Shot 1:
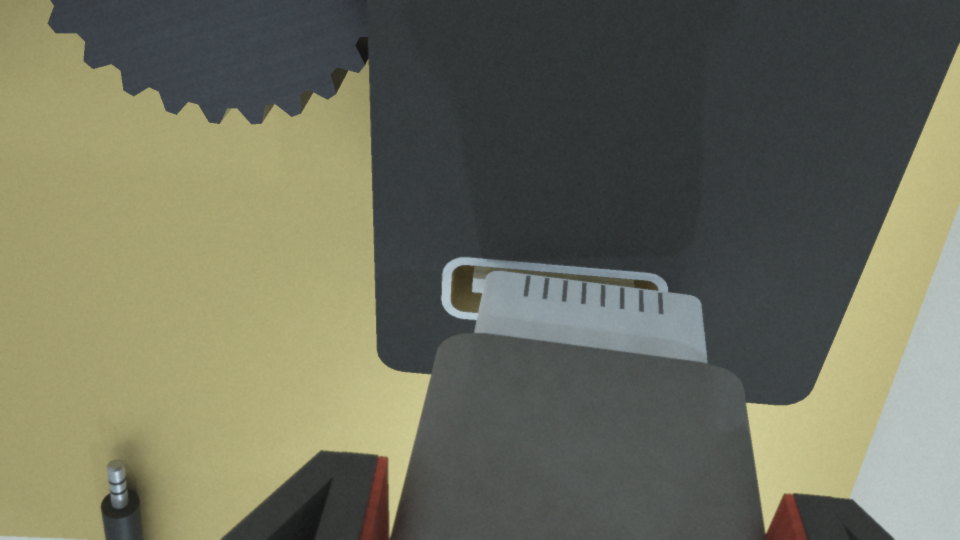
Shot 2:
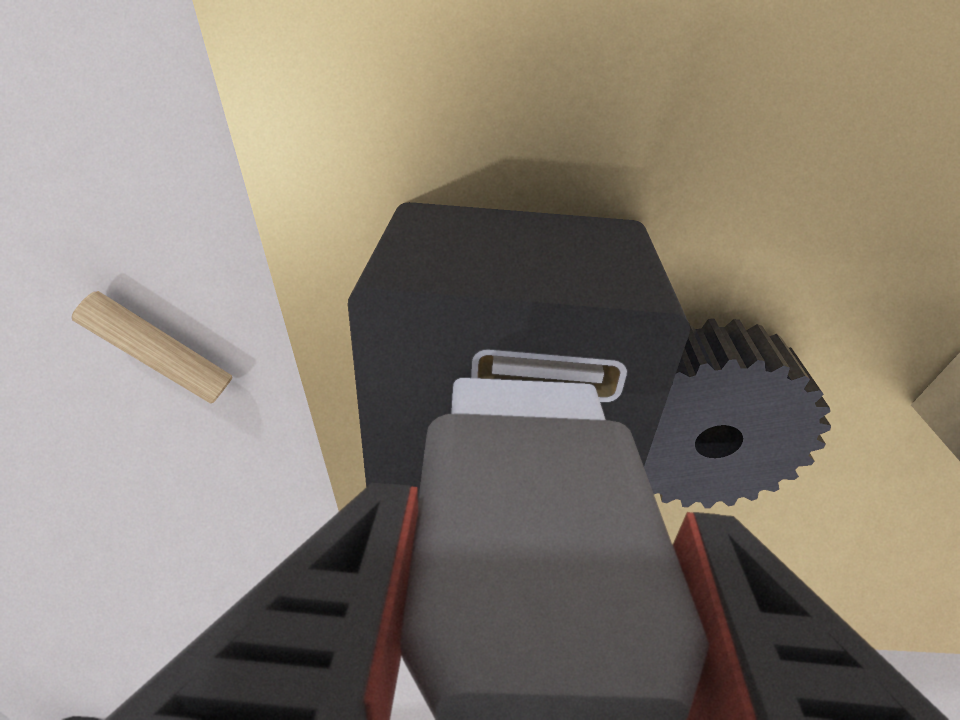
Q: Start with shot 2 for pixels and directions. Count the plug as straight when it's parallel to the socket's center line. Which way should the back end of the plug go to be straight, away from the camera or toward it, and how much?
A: Away from the camera, 3.7 degrees.
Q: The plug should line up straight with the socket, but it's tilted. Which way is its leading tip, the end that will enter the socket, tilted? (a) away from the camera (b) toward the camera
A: a
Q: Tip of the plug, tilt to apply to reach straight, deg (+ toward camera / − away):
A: 3.7°
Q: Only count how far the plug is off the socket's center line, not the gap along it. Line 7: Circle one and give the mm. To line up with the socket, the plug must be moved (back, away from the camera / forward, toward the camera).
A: Forward, toward the camera, 2 mm
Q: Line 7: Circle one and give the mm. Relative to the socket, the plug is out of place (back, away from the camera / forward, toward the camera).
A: Back, away from the camera, 2 mm
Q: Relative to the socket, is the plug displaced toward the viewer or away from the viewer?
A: Away from the viewer
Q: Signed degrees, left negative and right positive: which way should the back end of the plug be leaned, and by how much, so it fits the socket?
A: -4.3°
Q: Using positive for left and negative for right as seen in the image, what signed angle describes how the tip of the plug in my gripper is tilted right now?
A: 4.3°
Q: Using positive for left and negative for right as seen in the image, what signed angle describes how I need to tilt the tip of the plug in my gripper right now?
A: -4.3°
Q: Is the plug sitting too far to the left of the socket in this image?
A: Yes
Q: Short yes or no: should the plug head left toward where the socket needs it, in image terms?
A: No
